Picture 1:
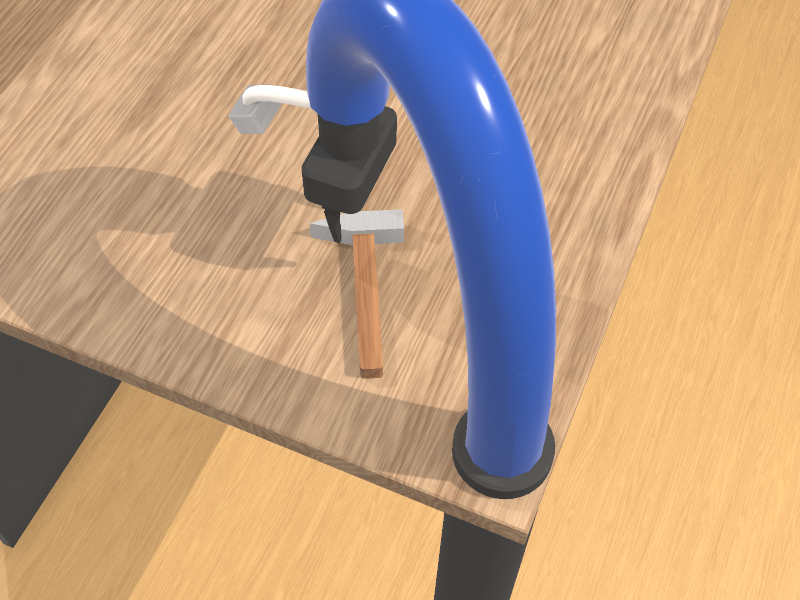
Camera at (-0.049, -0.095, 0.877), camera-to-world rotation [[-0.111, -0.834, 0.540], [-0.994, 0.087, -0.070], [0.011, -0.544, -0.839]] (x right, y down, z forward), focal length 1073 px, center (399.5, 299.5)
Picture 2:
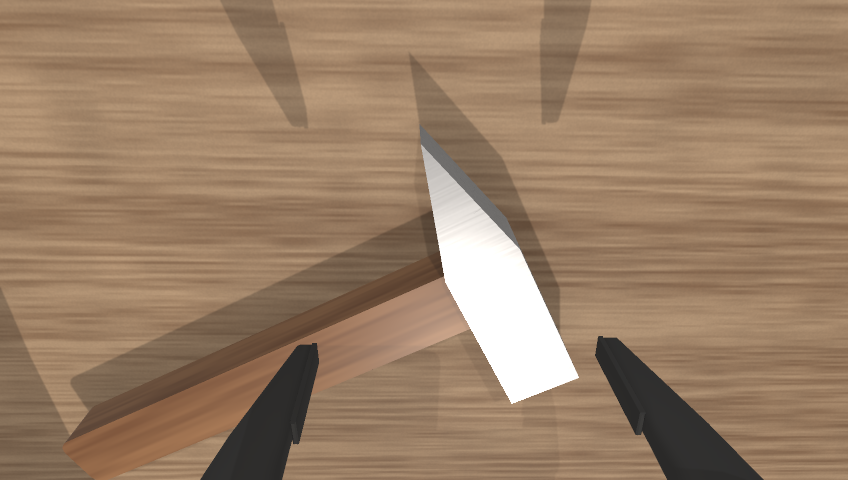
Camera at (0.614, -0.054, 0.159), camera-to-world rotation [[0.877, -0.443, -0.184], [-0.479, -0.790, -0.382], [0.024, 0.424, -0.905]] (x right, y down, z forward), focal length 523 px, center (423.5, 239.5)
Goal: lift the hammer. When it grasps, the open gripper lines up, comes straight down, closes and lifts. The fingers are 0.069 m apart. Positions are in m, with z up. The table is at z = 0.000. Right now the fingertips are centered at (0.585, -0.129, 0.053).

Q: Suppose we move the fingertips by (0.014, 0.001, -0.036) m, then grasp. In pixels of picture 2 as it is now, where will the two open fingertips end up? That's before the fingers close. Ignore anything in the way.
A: (373, 259) and (600, 254)

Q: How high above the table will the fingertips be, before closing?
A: 0.018 m

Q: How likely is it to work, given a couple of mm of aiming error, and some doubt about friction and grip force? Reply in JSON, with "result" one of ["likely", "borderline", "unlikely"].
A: {"result": "likely"}
